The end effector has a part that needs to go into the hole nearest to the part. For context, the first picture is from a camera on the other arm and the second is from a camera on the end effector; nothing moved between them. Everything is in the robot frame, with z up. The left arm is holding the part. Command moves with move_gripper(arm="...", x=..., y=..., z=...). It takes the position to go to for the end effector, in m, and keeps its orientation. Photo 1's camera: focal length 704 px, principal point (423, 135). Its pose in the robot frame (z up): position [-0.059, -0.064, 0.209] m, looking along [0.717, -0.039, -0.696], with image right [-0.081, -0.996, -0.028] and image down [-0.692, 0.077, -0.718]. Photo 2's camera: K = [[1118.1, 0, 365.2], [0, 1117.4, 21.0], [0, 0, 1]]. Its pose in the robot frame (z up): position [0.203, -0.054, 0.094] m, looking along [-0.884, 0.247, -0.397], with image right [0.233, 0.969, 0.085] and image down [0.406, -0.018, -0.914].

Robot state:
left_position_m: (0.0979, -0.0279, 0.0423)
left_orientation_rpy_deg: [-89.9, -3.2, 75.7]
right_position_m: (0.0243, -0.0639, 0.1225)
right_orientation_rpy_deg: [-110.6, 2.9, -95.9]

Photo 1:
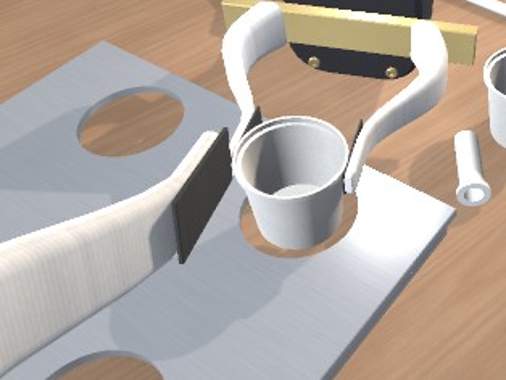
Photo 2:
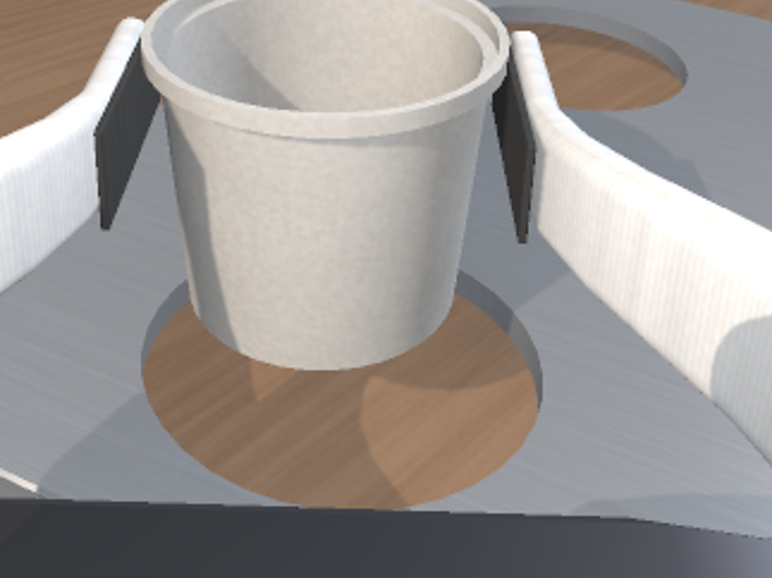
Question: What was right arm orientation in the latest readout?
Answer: [-110.6, 2.9, -95.9]
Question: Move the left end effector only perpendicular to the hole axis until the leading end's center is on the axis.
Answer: move_gripper(arm="left", x=0.1046, y=-0.0266, z=0.0423)
